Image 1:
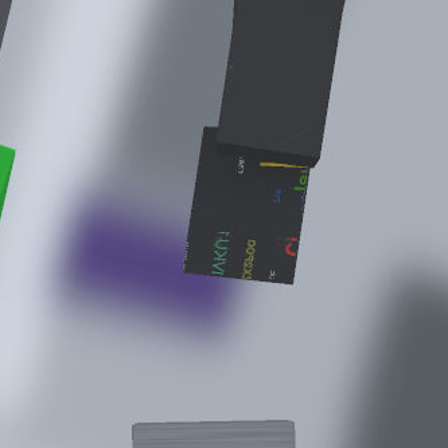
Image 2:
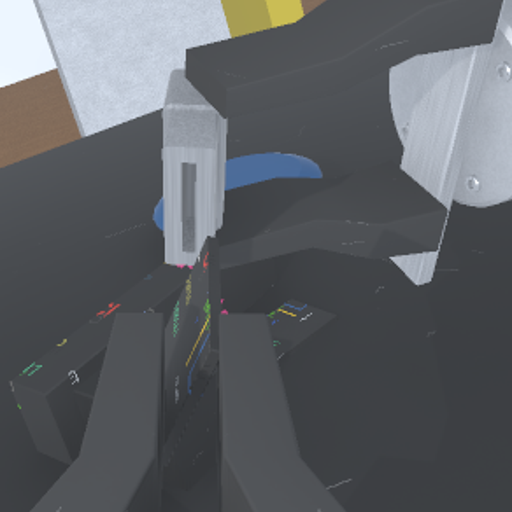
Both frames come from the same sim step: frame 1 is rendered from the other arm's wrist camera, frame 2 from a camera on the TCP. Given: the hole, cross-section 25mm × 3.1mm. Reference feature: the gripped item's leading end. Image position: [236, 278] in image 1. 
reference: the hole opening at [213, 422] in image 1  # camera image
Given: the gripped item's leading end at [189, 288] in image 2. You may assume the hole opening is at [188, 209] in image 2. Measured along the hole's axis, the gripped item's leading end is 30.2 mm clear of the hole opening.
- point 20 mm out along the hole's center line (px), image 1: [211, 327]
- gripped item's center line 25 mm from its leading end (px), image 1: [253, 161]
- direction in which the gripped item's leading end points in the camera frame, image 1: [-0.15, 0.99, -0.02]
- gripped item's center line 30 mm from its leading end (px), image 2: [187, 401]
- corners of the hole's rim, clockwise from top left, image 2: [181, 162], [196, 163], [195, 252], [182, 251]
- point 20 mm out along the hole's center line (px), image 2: [180, 271]
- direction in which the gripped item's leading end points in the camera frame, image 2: [0.00, -0.43, 0.90]
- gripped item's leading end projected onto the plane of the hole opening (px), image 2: [200, 190]
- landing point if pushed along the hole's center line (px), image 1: [239, 422]
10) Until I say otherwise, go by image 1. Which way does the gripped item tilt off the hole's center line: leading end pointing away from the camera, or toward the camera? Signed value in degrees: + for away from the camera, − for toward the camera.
4
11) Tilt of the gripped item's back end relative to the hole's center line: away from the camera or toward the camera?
toward
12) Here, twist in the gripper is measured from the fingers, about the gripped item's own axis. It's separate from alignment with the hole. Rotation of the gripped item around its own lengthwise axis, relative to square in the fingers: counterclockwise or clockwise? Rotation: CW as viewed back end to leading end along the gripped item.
clockwise
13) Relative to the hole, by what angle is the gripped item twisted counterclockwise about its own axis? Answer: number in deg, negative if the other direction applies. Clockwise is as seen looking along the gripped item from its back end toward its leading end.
-20
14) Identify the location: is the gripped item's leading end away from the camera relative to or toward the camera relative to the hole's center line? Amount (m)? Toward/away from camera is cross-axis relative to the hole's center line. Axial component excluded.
toward, 0.0022 m
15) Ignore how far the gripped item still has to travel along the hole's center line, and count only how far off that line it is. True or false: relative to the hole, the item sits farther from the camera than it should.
False
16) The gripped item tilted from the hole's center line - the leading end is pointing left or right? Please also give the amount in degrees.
left, 10°
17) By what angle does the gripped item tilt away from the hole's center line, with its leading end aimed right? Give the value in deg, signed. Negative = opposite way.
-10
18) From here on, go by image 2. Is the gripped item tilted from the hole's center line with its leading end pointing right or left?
left
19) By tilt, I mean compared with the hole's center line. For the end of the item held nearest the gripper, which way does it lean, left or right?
right
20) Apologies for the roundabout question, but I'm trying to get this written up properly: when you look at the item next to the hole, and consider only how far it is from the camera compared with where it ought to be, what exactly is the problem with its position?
It's too close to the camera
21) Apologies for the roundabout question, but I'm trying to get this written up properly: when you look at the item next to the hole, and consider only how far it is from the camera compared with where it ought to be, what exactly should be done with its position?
Move it farther from the camera
